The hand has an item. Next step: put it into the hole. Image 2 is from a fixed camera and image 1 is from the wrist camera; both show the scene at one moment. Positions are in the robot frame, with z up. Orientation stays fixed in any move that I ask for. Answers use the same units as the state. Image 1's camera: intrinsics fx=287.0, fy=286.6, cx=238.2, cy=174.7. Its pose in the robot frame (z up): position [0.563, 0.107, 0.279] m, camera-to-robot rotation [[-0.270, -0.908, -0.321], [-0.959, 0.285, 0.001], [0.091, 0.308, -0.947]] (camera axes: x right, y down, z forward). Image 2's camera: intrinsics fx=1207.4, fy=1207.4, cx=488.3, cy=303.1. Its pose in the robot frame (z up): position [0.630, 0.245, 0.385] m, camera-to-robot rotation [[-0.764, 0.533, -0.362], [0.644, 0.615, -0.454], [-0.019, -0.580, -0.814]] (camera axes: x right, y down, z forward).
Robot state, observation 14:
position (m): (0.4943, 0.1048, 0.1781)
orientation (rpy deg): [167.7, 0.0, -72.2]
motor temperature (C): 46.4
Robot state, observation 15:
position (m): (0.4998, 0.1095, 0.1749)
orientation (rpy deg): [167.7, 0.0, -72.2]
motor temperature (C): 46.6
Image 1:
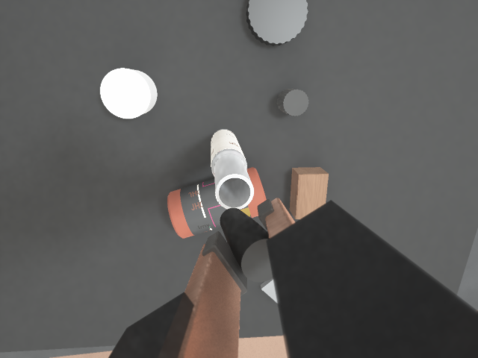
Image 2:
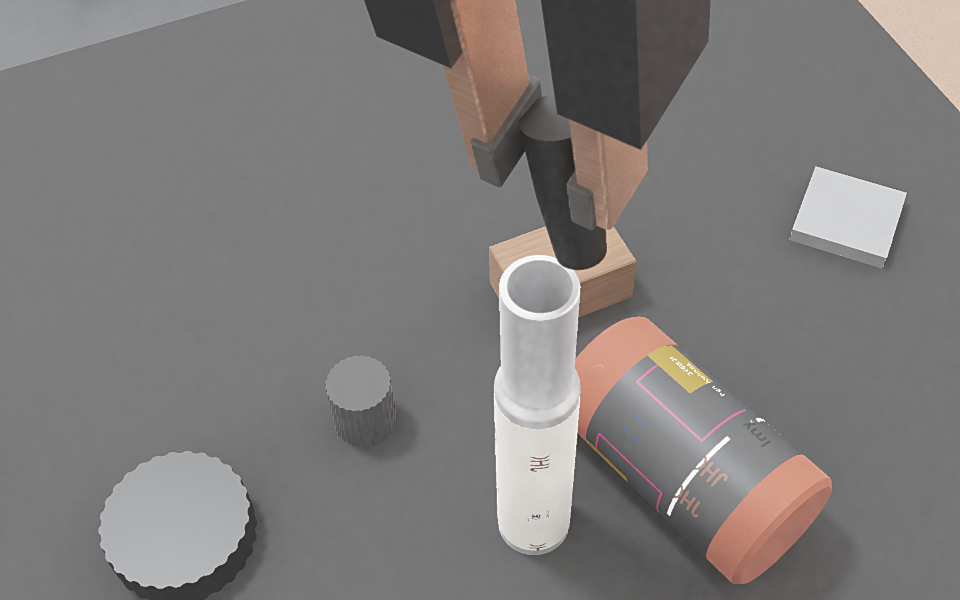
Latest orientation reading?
[167.7, 0.0, -72.2]
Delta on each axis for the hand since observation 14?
(0.0055, 0.0047, -0.0032)
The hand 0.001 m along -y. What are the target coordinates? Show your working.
Now at (0.4998, 0.1095, 0.1749)
Move by (0.0000, -0.0010, 0.0000)
x: 0.4998 + 0.0000 = 0.4998
y: 0.1095 - 0.0010 = 0.1085
z: 0.1749 + 0.0000 = 0.1749
Answer: (0.4998, 0.1085, 0.1749)
